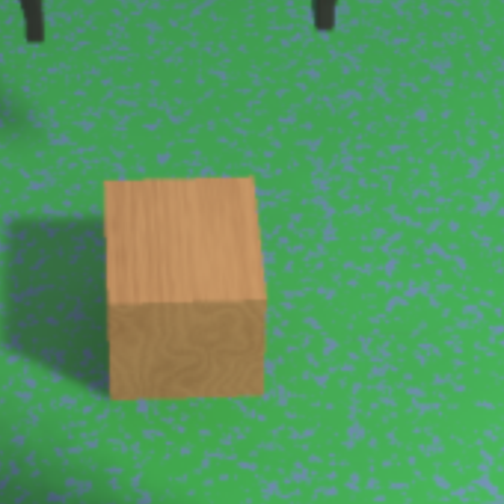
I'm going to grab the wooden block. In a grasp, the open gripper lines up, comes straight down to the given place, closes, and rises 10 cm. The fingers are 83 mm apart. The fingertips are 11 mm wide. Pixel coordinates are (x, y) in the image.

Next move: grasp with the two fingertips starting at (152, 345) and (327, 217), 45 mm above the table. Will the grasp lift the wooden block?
No
